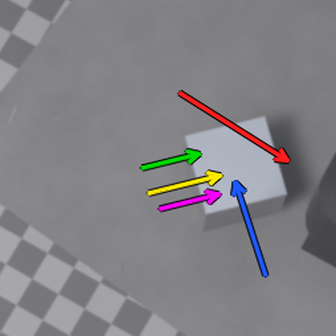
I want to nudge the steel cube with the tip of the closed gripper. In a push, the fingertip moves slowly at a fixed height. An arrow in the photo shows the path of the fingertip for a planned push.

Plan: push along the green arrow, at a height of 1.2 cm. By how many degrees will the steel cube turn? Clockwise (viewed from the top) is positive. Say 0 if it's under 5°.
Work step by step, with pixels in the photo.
The push goes from (142, 167) to (198, 154).
In the photo, it goes mostly right.
The center of mass is at (233, 175).
The push's line passes above the center of mass.
Pushing right, above the center of mass, turns it clockwise.
Answer: 32
